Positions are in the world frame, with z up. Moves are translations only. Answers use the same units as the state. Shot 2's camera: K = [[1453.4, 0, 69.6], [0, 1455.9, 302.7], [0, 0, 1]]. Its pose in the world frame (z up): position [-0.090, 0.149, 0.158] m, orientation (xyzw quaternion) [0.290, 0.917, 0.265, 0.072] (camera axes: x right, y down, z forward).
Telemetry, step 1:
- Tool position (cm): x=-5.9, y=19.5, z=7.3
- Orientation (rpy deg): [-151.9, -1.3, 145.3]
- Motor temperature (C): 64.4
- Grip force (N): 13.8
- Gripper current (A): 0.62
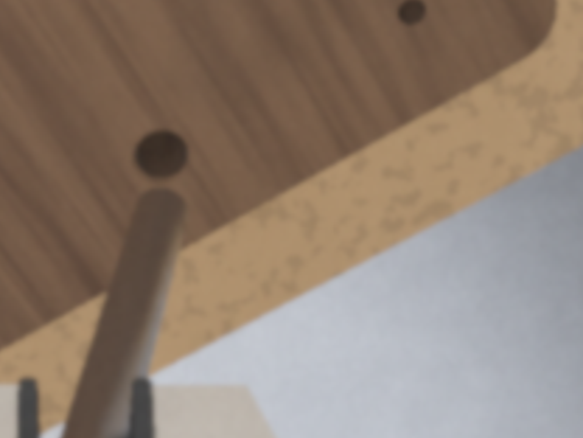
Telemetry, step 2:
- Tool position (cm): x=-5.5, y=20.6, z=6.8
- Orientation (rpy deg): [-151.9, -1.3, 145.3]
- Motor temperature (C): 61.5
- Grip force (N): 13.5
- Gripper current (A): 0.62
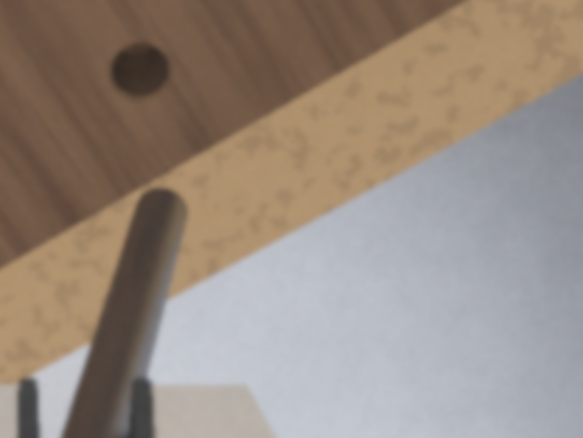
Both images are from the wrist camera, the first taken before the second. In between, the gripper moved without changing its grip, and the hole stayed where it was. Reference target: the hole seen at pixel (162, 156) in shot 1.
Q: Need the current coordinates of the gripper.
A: x=-5.5, y=20.6, z=6.8

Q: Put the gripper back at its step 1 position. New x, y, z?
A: x=-5.9, y=19.5, z=7.3

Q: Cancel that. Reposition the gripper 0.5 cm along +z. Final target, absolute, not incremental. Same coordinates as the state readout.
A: x=-5.5, y=20.6, z=7.3

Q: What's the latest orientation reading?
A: [-151.9, -1.3, 145.3]
